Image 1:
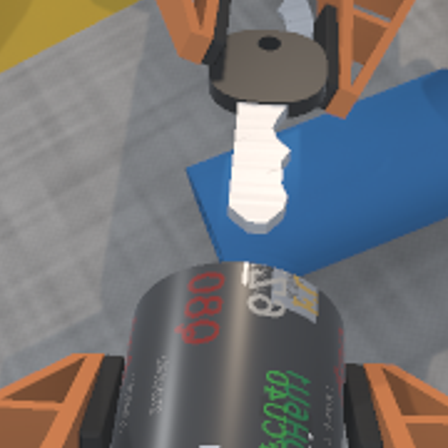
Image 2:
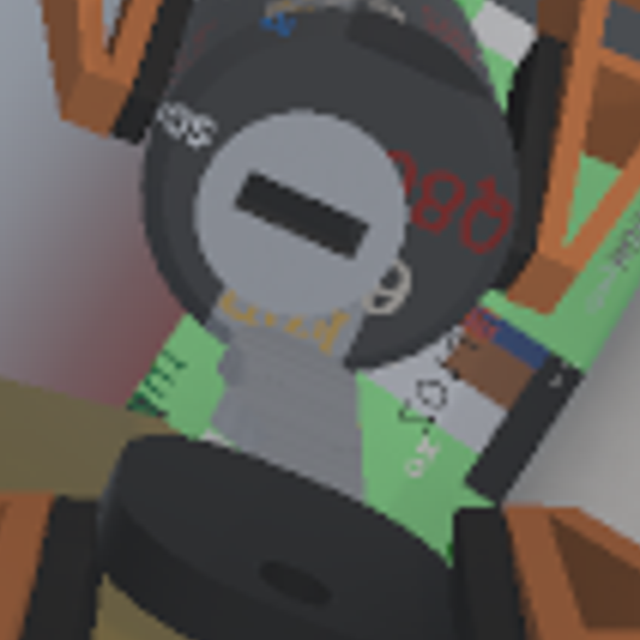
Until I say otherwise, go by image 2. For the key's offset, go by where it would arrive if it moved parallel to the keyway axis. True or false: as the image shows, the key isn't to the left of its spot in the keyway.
False
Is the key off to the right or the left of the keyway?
It's off to the left.
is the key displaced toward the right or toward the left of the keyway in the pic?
toward the left
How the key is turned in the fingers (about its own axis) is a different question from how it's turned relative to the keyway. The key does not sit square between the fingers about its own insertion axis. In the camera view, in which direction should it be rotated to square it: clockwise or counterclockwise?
Counterclockwise
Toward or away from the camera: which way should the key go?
Toward the camera
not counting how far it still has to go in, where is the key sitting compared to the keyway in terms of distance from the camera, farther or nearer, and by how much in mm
farther, 2.9 mm
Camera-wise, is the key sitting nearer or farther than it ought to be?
farther
